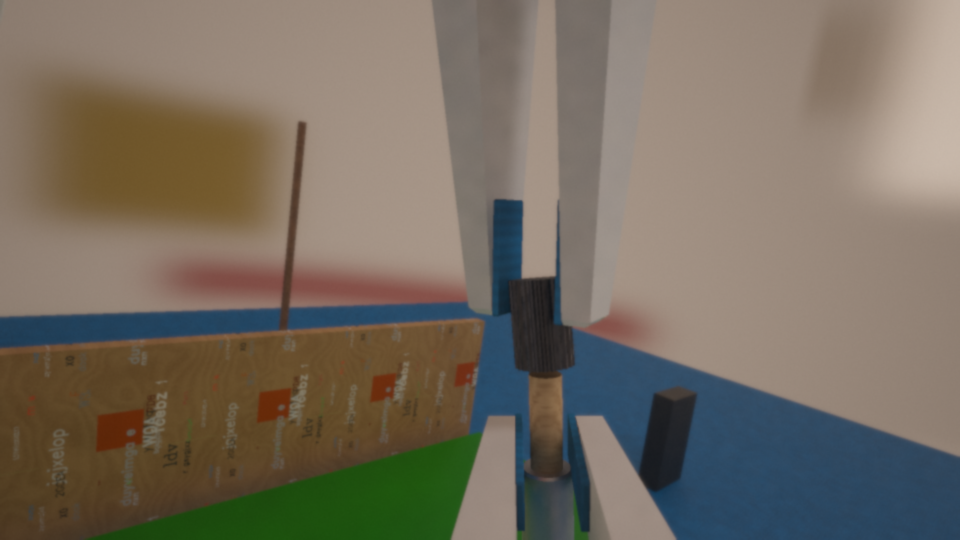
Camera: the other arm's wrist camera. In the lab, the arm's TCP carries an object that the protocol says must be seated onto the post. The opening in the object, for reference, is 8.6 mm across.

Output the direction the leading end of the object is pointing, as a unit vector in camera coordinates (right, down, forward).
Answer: [0.08, 1.00, 0.02]
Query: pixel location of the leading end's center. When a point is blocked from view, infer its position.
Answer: (544, 365)
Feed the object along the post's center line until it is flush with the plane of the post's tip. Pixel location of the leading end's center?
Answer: (545, 373)
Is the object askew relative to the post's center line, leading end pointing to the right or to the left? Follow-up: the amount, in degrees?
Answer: 3.6° right
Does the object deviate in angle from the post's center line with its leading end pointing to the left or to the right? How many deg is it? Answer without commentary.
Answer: 3.6° right
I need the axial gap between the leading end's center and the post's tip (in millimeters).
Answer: 2
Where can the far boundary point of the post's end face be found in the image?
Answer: (545, 369)
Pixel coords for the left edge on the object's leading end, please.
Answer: (517, 366)
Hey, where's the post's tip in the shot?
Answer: (545, 374)
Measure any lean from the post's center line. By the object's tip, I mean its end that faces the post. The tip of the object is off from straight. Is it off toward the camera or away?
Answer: toward
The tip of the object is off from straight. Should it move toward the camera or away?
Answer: away
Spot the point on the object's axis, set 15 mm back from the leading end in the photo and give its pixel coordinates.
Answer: (540, 305)
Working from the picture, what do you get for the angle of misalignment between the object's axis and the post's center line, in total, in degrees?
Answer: 4.4
